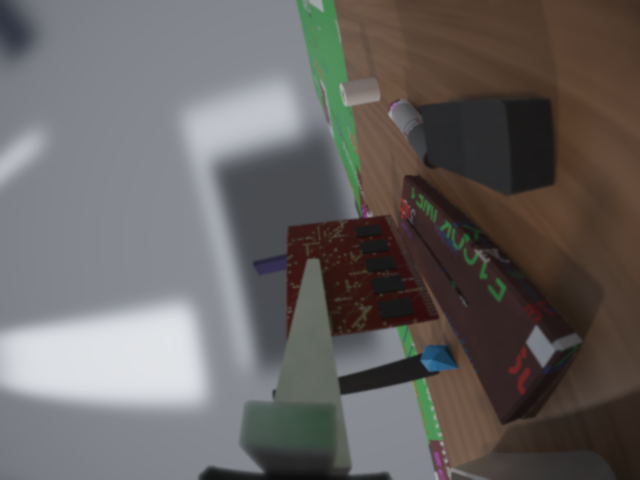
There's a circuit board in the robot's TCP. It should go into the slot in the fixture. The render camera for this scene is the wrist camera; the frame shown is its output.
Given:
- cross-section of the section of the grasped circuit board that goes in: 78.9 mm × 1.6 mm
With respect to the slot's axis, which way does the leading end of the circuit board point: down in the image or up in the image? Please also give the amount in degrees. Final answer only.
up, 4 degrees
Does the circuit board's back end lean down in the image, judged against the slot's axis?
yes
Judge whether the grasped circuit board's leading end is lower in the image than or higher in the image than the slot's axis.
lower
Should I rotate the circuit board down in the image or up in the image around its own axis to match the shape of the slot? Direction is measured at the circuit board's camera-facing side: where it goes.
up
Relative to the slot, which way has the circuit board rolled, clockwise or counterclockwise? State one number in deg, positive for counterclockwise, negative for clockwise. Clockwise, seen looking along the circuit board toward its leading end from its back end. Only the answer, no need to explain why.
-6
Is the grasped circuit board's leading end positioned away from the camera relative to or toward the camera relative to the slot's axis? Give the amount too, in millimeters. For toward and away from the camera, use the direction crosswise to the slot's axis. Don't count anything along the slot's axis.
away, 1.1 mm
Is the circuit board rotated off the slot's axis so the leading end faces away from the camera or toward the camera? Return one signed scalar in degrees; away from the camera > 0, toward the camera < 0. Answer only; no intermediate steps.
-4
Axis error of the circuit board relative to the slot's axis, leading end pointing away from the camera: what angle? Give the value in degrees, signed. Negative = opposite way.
-4
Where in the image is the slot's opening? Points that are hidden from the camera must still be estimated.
[431, 252]
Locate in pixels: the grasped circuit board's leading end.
[411, 257]
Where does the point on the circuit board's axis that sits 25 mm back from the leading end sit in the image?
[362, 263]
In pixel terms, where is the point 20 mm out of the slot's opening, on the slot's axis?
[394, 254]
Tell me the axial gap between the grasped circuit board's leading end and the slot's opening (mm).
10.8 mm
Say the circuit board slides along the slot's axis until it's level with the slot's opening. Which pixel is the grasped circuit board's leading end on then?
[430, 255]
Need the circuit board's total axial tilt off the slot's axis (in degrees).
6 degrees
